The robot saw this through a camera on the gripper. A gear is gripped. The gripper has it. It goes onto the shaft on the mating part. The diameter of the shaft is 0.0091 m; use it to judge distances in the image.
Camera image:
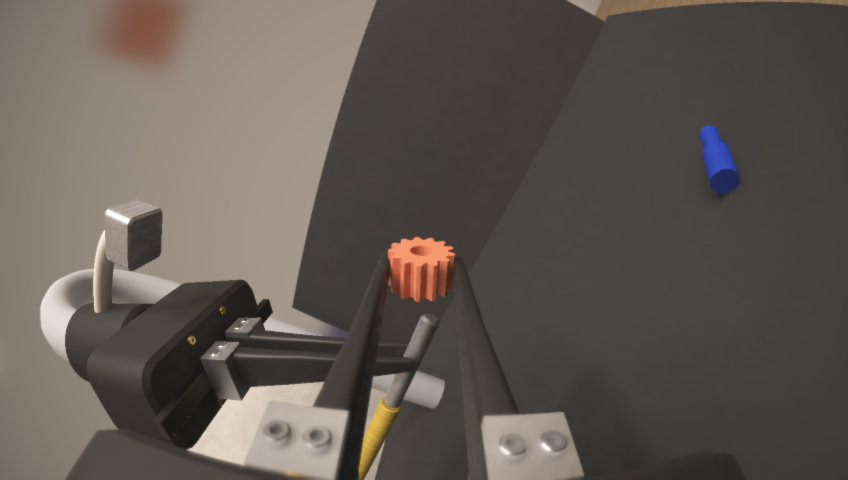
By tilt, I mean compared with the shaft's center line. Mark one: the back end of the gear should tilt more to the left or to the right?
right
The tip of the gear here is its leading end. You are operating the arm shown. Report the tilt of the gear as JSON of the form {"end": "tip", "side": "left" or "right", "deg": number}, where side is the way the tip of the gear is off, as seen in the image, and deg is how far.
{"end": "tip", "side": "right", "deg": 17}
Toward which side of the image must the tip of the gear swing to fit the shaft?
Left
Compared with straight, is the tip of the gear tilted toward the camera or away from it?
The tip is tilted 11° away from the camera.
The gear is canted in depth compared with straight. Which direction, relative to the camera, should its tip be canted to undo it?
Toward the camera
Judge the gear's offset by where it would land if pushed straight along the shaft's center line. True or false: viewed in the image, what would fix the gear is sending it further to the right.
True
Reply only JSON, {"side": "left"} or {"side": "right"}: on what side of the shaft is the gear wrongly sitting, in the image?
{"side": "left"}
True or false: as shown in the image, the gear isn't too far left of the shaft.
False
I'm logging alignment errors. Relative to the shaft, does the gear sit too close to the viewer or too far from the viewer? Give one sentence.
It sits too close to the viewer.
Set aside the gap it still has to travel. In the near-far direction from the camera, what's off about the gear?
It's too near the camera.
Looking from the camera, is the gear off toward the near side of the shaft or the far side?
Near side
